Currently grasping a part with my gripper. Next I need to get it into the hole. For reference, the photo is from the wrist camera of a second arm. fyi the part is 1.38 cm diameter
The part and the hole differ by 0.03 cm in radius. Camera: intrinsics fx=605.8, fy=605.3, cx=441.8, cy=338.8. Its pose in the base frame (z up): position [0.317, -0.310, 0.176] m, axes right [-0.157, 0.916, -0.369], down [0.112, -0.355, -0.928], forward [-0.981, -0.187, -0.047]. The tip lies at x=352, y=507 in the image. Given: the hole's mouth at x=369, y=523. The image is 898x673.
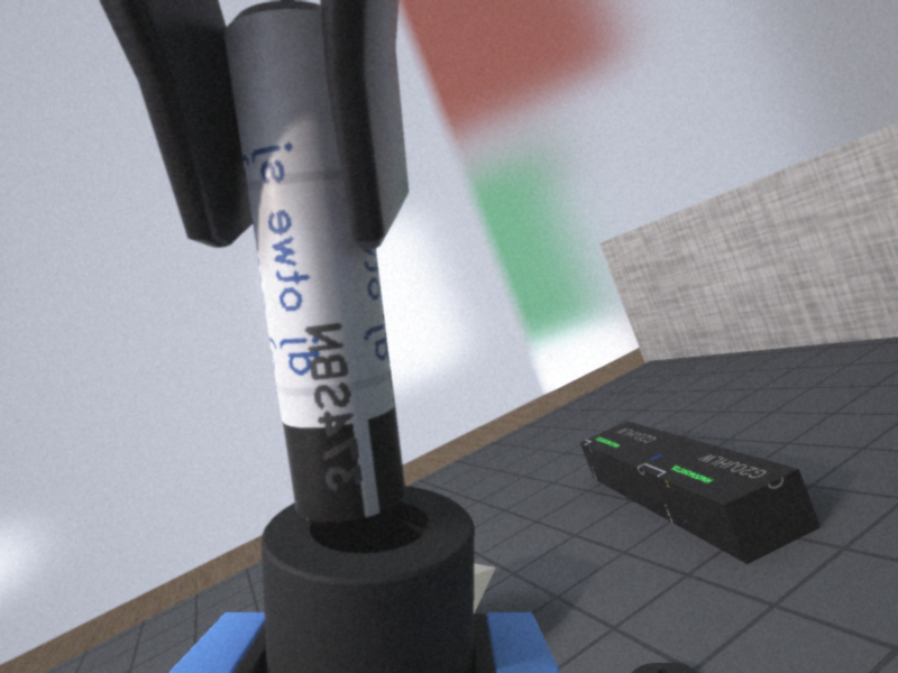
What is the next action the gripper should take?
Swing the part's rear end 6° right, pivoting on its tip. Move the part 2.1 mm right and 3.4 mm towards the camera. Then guide it straight in.
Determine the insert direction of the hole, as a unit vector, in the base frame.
[-0.04, -0.38, -0.92]
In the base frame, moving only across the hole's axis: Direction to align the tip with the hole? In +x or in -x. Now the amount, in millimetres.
2.6 mm +x
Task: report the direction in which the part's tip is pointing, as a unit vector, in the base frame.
[-0.06, -0.28, -0.96]
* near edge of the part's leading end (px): x=352, y=526
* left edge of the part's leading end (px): x=308, y=514
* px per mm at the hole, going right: 8.3
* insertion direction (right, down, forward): [0.00, 0.99, 0.15]
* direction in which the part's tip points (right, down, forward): [0.10, 0.98, 0.15]
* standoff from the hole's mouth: 0.7 mm
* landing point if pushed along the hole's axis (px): x=352, y=512
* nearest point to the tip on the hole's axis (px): x=369, y=518
